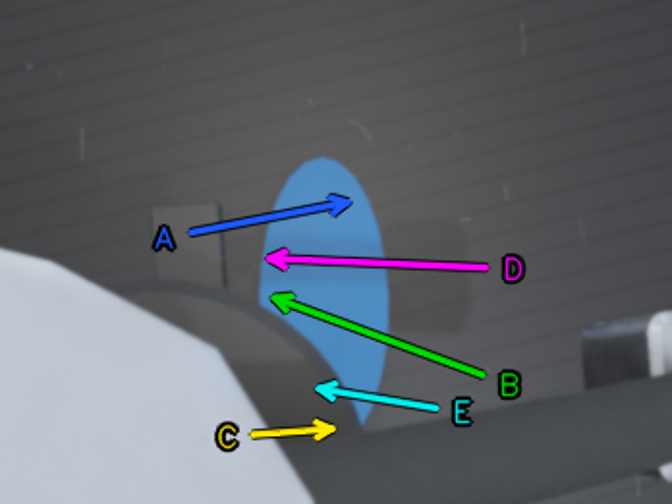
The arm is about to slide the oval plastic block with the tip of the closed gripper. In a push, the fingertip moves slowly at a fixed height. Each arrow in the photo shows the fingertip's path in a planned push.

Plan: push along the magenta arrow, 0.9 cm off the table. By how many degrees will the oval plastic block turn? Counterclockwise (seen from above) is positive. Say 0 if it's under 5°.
43

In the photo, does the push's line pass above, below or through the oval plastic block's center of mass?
Above it

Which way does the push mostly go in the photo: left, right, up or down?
left
